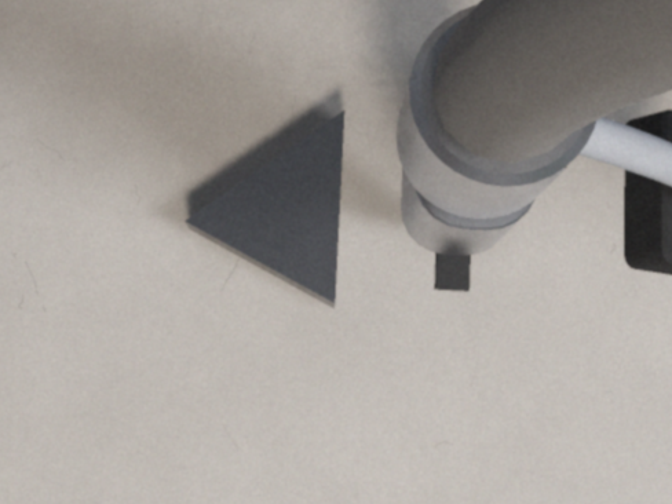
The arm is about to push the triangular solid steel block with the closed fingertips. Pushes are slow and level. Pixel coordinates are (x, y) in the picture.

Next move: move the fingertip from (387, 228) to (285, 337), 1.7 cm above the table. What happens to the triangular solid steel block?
It slides, and turns clockwise by about 20° (seen from above).
